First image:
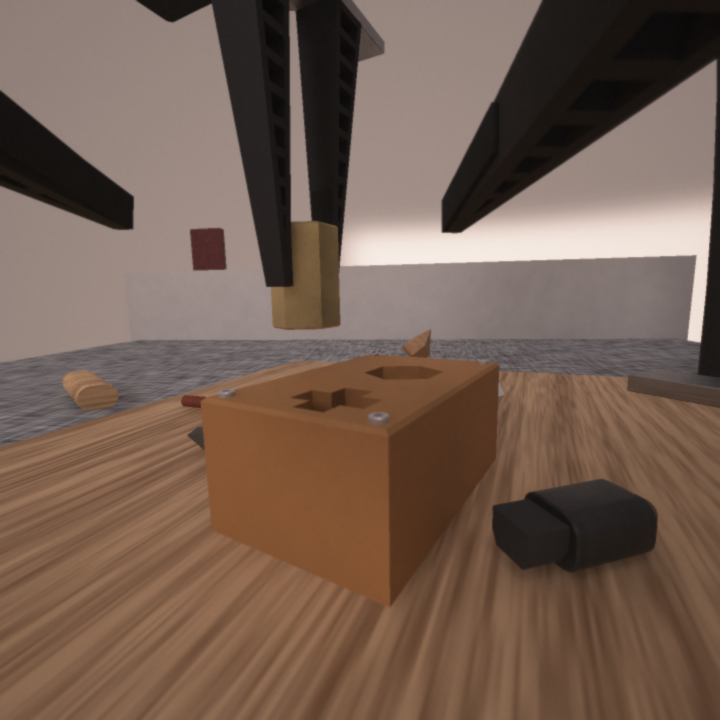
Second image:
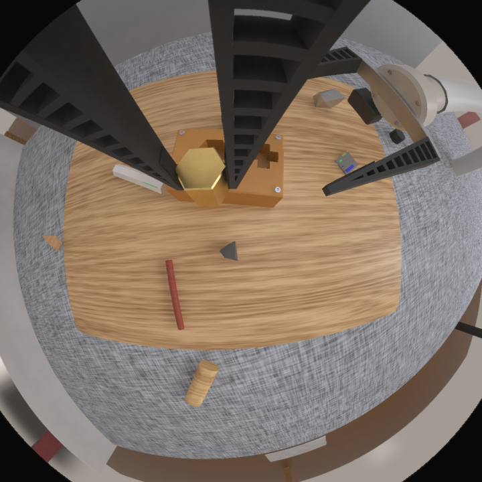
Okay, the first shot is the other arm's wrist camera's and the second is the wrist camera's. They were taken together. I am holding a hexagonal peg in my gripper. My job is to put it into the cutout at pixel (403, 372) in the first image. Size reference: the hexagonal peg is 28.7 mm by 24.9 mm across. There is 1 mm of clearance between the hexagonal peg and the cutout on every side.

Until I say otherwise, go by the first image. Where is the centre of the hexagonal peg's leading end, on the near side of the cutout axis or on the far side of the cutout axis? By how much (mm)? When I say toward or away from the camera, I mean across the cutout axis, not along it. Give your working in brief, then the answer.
The first image: leading end at (306, 327), cutout at (403, 372)
The second image: leading end at (210, 190), cutout at (212, 151)
Let g be the gap along the axis, d the offset away from the first image's camera, and s the offset to the right in the first image
s ≈ -38.9 mm
In the first image it looks 19.1 mm out along the axis: 0.98 g + 0.19 d + 0.02 s = 19.1
In the second image it looks -8.4 mm across the axis (right is positive): -0.97 d - 0.25 s = -8.4
Solving: g = 16.7 mm, d = 18.7 mm
Answer: Far side, 18.7 mm
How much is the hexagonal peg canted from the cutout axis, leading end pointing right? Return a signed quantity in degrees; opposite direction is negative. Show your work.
Leading end at (306, 327)
30 mm back along its center line: (303, 254)
If it were straight, that would be at (303, 254)
The difference has a component of 0.0 px right
At about 2.42 px/mm, that's 0.0 / 2.42 = 0.0 mm
Its back end leans asin(0.0 / 30) = 0° that way
Answer: 0
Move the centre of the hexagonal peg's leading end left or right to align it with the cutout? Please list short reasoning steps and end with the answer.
Leading end at (306, 327), cutout at (403, 372)
Gap along the axis ≈ 16.9 mm
Pushed straight in, it lands at (308, 366)
Its miss has a component of 94.7 px left
Scale that way ≈ 2.43 px/mm
Offset = 94.7 / 2.43 = 39.0 mm
Answer: Right
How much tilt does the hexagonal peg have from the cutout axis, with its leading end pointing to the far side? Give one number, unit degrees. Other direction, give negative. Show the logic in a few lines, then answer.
If it were straight, the hexagonal peg would be seen about 86° from end-on
It's seen about 86° from end-on
Its back end leans 86 - 86 = 0°
Answer: 0
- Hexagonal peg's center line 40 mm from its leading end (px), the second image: (199, 168)
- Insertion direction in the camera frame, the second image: [-0.01, 0.01, 1.00]
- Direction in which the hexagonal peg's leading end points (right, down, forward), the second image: [-0.01, 0.01, 1.00]
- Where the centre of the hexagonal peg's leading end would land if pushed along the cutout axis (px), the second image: (213, 196)
